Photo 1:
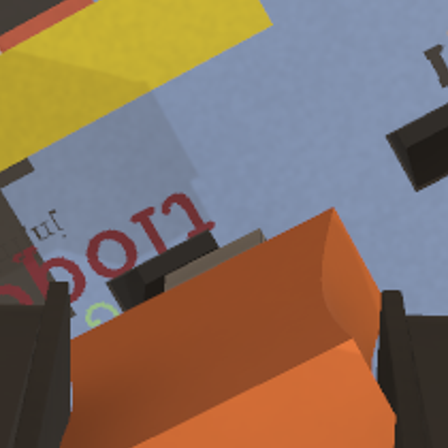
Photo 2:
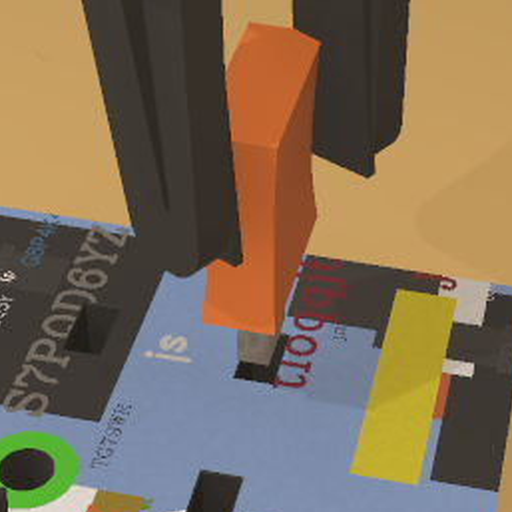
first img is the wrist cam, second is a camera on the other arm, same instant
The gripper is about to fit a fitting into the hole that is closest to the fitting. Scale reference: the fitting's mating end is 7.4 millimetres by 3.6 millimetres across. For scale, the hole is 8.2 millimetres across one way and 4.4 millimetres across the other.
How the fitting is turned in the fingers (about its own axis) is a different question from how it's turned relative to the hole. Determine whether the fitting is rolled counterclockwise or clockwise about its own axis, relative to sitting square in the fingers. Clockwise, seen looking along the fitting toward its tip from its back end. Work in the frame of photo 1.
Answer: counterclockwise

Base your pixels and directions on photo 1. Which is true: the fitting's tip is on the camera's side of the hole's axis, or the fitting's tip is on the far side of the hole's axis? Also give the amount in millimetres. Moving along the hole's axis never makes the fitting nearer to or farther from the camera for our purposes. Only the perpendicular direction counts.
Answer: 4 mm to the camera's side
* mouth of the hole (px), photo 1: [172, 283]
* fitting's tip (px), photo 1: [224, 271]
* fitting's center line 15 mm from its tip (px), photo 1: [222, 350]
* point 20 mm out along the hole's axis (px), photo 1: [162, 387]
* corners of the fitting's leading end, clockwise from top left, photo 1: [165, 273], [259, 226], [284, 269], [190, 316]
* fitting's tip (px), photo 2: [261, 341]
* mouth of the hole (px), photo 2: [262, 356]
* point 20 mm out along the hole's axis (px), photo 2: [262, 222]
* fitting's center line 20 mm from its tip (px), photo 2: [261, 198]
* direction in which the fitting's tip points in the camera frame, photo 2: [-0.03, 0.71, 0.70]
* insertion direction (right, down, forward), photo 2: [-0.03, 0.71, 0.70]
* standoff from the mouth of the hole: 7 mm
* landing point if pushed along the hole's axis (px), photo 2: [261, 387]
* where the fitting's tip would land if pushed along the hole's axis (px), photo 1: [225, 239]
